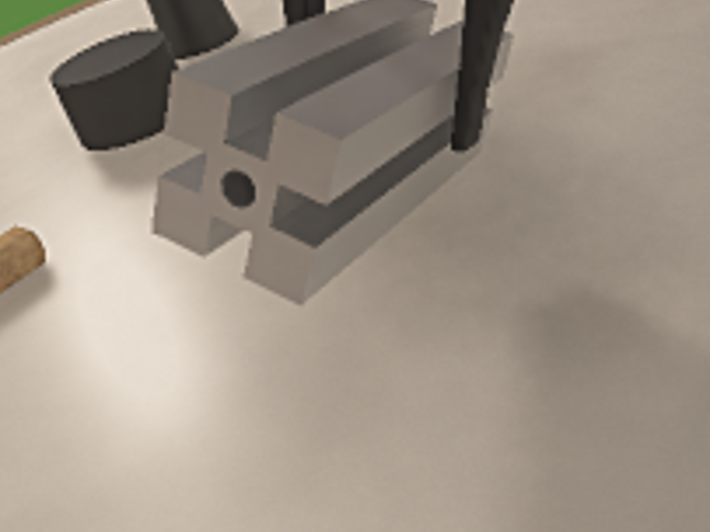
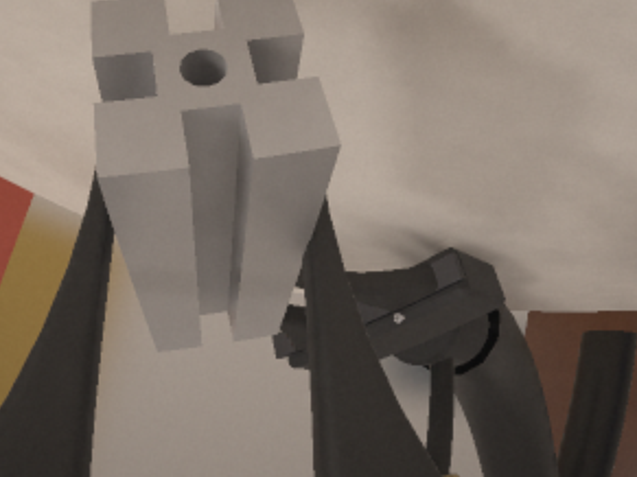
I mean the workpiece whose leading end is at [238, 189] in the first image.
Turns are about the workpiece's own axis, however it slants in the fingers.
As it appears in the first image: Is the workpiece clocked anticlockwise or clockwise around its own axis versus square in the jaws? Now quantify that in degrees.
10° clockwise

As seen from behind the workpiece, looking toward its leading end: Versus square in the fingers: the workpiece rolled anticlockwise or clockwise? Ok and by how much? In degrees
10° anticlockwise

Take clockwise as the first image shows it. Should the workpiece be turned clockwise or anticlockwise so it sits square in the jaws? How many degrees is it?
10° anticlockwise

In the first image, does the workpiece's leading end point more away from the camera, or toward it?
toward

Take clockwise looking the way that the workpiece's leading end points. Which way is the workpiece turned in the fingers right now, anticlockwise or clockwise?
anticlockwise
